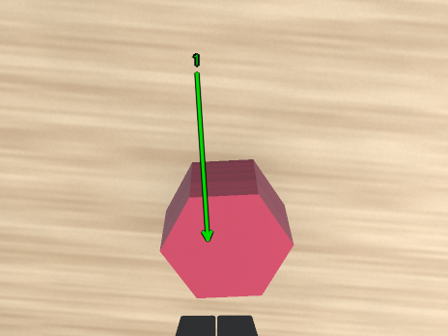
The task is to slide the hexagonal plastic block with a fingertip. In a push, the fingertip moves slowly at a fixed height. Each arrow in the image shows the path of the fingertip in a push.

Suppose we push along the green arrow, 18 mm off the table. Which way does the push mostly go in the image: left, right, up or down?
down

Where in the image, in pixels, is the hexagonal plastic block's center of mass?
(225, 226)

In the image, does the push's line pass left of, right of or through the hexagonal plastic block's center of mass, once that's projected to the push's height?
Left of it

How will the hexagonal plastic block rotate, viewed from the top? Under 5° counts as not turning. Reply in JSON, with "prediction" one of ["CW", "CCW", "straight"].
{"prediction": "CCW"}
